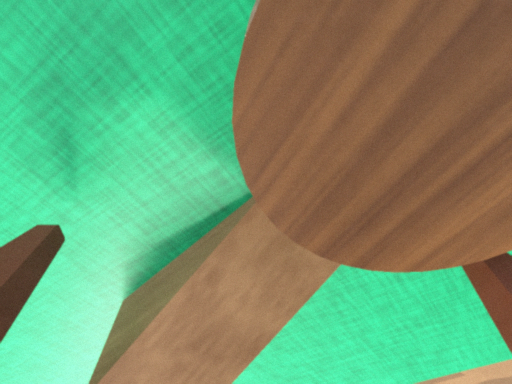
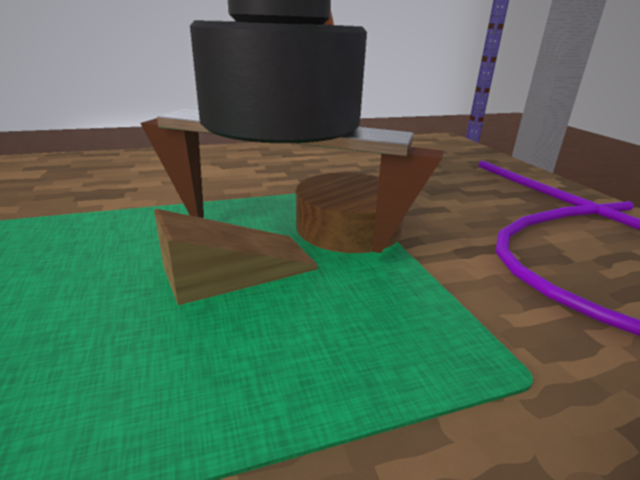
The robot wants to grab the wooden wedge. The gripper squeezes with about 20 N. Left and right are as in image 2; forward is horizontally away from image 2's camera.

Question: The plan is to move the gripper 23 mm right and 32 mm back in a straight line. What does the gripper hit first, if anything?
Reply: The wooden wedge
